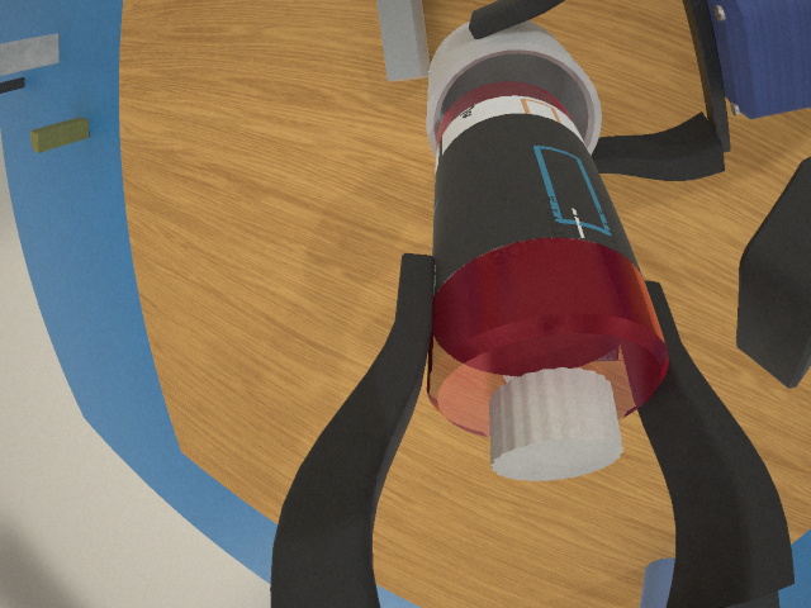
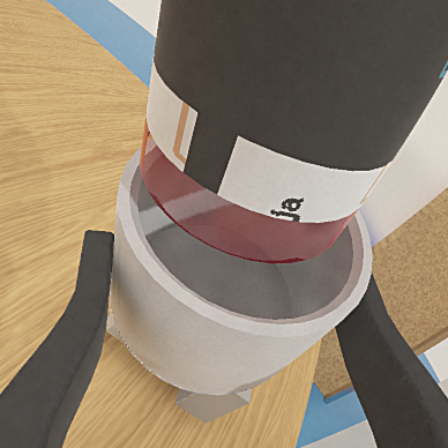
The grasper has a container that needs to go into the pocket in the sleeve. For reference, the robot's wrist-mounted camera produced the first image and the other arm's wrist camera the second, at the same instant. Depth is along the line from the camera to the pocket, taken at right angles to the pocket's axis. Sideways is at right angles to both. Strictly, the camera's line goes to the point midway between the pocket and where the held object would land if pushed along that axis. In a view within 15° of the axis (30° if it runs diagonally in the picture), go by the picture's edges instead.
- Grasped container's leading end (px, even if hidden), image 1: (506, 143)
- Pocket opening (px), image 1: (516, 126)
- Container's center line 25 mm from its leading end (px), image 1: (516, 186)
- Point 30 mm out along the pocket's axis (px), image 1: (532, 177)
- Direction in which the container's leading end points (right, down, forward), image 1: [0.05, -0.78, 0.63]
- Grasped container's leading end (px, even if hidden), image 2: (244, 180)
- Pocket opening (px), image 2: (255, 207)
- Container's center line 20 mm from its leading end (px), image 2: (275, 102)
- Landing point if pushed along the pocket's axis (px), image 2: (241, 189)
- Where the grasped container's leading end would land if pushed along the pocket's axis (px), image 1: (505, 139)
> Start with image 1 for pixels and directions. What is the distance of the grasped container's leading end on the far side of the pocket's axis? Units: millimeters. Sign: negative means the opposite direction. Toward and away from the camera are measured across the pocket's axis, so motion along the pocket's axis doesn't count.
3.4
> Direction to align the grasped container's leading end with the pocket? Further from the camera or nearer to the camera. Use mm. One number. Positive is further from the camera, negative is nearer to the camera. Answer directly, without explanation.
-3.4
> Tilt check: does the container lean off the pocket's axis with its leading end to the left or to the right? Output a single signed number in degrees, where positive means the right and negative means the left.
1
